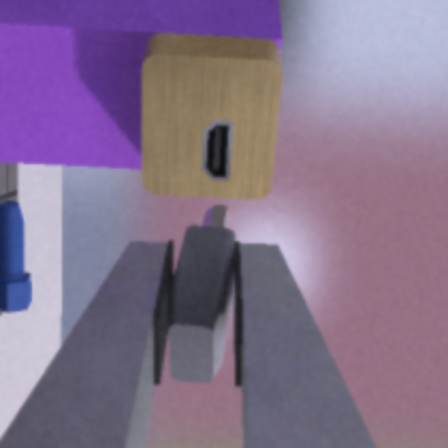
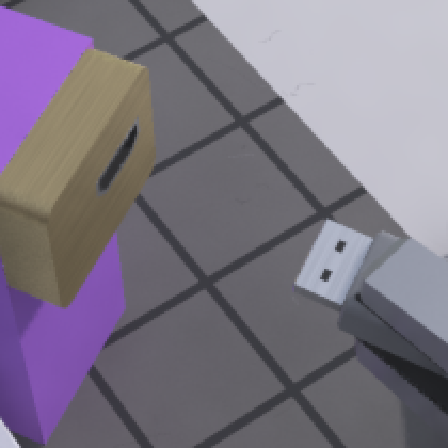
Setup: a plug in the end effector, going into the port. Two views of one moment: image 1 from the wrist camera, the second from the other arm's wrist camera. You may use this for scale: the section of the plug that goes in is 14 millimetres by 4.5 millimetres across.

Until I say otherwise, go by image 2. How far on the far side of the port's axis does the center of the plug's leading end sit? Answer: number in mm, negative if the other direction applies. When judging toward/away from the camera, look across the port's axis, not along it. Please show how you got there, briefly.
Image 2: leading end at (308, 256), port at (118, 160)
Image 1: leading end at (216, 232), port at (217, 150)
Let g be the gap along the axis, d the offset away from image 2's camera, and s the offset downward in image 2
s ≈ 3.8 mm
In image 2 it looks 35.8 mm out along the axis: 0.95 g + 0.32 d = 35.8
In image 1 it looks 0.2 mm across the axis (right is positive): -0.86 d - 0.51 s = 0.2
Solving: g = 38.5 mm, d = -2.5 mm
So: -2.5
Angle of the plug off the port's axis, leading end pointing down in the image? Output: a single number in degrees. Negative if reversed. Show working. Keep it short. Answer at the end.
Leading end at (308, 256)
10 mm back along its center line: (362, 280)
If it were straight, that would be at (363, 277)
The difference has a component of 3.1 px down in the image
At about 5.97 px/mm, that's 3.1 / 5.97 = 0.5 mm
Its rear end leans asin(0.5 / 10) = 3° that way, so its leading end points up in the image
So: -3
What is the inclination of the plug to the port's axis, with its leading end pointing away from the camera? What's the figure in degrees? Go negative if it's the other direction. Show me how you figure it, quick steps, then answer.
If it were straight, the plug would be seen about 79° from end-on
It's seen about 84° from end-on
Its rear end leans 84 - 79 = 5° away from the camera, so its leading end points towards the camera
So: -5
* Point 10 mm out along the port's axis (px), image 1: (216, 174)
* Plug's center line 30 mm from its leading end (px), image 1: (195, 333)
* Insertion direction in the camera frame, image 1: [0.00, -0.61, 0.79]
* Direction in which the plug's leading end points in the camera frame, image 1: [0.10, -0.61, 0.79]
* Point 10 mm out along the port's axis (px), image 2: (168, 179)
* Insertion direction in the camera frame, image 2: [-0.90, -0.33, 0.28]
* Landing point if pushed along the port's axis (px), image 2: (106, 179)
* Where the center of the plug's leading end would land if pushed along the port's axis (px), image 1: (218, 134)
